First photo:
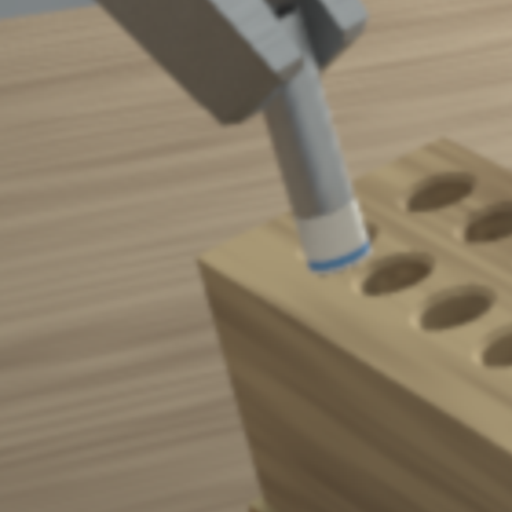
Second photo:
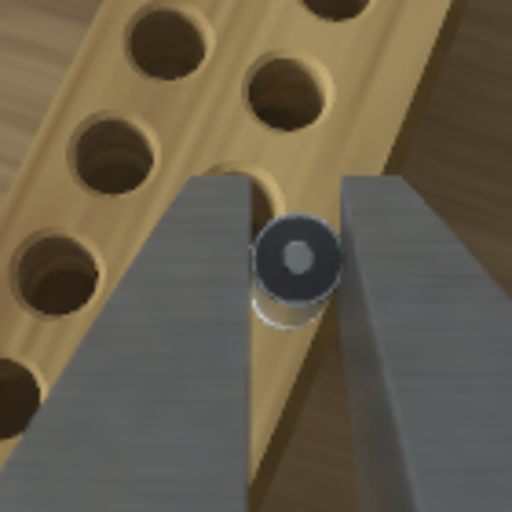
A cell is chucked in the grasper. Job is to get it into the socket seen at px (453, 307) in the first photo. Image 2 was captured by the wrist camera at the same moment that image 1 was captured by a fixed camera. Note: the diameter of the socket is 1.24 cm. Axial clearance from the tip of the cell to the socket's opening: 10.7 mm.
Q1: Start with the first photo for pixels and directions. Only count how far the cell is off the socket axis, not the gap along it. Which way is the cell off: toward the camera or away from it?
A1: Away from the camera, 6 mm.
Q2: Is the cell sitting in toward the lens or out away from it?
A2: out
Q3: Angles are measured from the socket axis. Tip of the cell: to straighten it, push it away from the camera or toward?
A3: Away
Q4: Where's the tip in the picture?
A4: [340, 263]
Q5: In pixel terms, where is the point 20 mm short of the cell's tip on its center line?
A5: [307, 151]
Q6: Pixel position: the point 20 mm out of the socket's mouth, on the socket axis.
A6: [425, 199]
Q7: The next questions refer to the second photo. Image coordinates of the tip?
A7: [288, 294]
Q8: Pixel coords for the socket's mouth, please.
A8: [236, 207]
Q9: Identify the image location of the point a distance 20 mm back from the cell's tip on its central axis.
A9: [292, 280]
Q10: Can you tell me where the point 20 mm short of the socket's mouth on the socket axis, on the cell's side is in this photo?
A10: [244, 170]
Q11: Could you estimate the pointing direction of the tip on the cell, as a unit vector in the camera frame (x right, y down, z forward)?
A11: [0.00, 0.17, 0.99]
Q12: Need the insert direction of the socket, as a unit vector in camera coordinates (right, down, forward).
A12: [-0.07, 0.27, 0.96]
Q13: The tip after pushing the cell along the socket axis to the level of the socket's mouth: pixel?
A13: [281, 307]
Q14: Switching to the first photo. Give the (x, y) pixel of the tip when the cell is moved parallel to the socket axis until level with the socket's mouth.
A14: [356, 320]
